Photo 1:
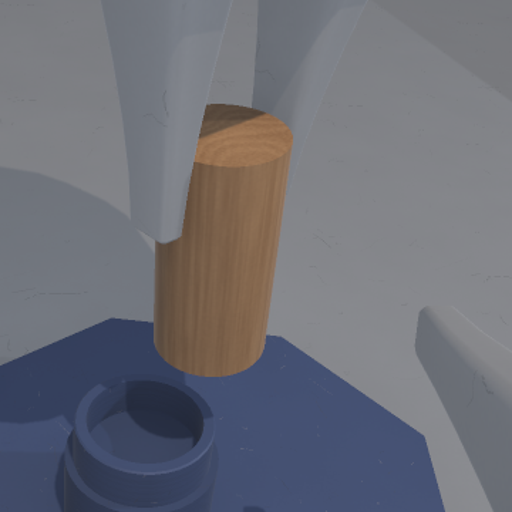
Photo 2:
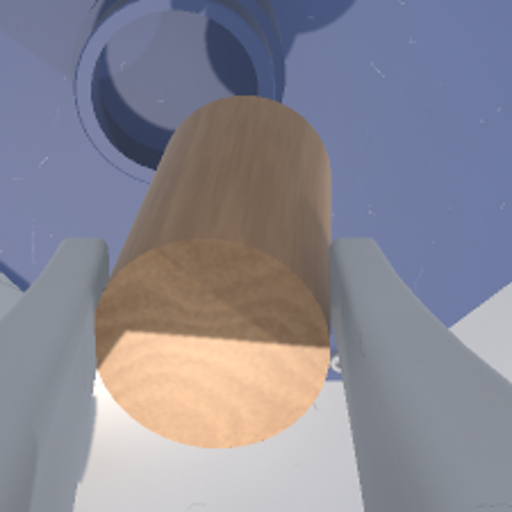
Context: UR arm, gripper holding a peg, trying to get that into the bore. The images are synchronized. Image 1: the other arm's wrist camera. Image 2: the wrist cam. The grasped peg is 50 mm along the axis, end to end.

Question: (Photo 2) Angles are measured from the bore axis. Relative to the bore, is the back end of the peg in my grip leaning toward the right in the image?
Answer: No
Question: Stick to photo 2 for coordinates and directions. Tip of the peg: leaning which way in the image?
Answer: Right
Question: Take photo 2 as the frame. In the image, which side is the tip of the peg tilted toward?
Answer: Right
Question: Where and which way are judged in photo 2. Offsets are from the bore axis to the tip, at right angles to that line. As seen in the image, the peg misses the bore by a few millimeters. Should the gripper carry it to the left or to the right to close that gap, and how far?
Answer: To the left, 12.0 mm
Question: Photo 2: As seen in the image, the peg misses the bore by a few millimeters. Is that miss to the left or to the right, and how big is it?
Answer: To the right, 12.0 mm
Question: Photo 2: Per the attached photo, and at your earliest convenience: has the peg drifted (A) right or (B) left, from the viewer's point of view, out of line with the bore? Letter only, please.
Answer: A
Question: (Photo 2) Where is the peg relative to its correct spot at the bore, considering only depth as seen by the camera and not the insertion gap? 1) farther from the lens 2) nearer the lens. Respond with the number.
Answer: 1
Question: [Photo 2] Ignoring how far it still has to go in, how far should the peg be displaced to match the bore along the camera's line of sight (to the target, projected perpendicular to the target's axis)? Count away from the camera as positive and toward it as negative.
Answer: -5.0 mm
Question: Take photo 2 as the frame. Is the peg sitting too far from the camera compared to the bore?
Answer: Yes
